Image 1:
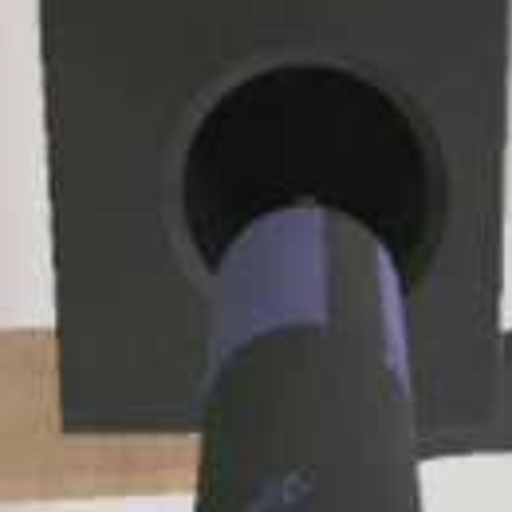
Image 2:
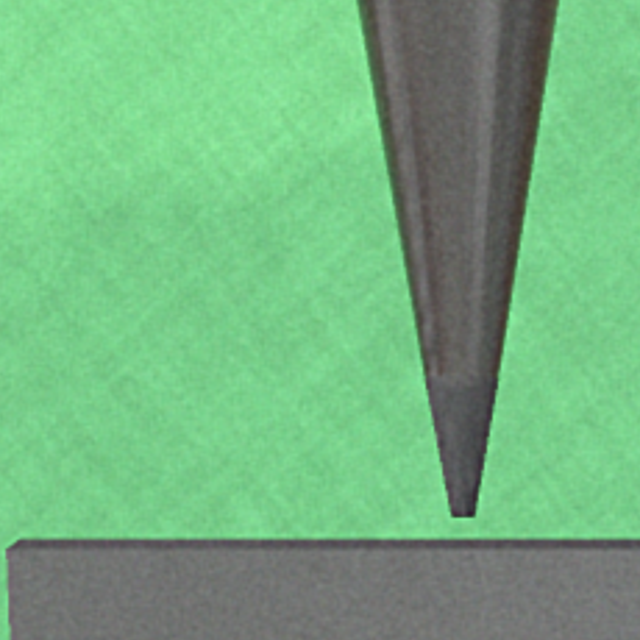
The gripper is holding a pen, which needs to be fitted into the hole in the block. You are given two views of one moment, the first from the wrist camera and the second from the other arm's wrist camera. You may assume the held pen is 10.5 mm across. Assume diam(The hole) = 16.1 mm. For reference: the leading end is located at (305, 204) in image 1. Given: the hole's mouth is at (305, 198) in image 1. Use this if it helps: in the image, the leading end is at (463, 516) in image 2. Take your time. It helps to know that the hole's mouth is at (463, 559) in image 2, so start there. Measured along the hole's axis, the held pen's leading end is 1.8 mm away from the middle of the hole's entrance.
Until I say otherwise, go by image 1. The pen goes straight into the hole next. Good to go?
Yes. It's lined up and straight, so guide it straight in.
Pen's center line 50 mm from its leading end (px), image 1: (307, 454)
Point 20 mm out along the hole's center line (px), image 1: (306, 280)
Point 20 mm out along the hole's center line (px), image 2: (458, 67)
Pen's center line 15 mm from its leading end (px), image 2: (459, 148)
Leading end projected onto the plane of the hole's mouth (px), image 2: (463, 559)
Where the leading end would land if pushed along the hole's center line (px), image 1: (305, 198)
